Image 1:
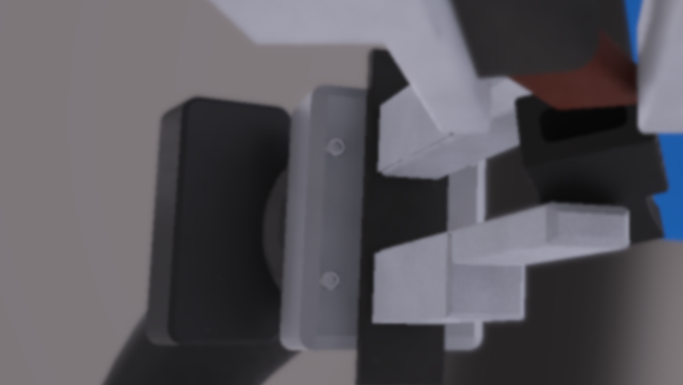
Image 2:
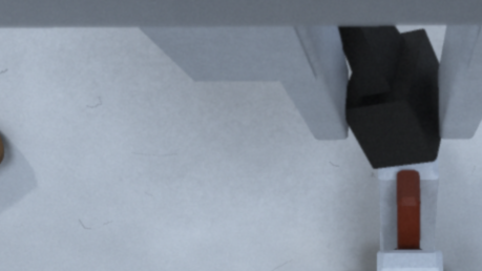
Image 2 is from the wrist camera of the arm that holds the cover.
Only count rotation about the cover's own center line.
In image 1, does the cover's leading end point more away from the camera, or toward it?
Toward
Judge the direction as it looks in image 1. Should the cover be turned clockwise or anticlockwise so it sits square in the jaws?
Clockwise
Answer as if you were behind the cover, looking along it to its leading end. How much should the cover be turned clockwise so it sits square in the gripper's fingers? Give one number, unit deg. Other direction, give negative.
-12
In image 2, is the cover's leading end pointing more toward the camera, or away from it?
Away
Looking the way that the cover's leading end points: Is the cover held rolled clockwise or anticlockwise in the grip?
Clockwise
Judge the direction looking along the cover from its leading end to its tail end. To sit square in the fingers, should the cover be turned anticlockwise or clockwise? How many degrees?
Clockwise, 12 deg
